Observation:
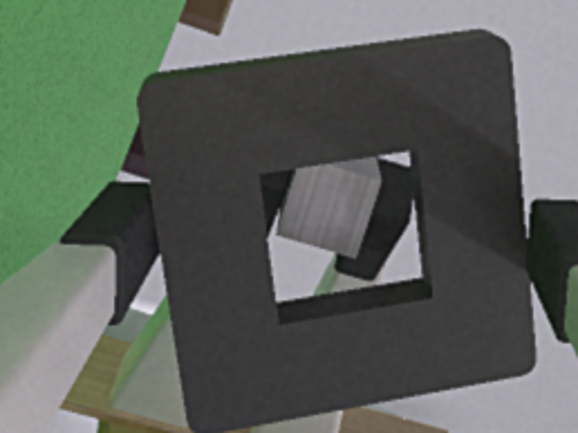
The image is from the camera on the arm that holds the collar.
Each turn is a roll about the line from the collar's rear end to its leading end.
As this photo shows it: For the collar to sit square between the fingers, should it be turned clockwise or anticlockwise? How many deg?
clockwise, 9.0°
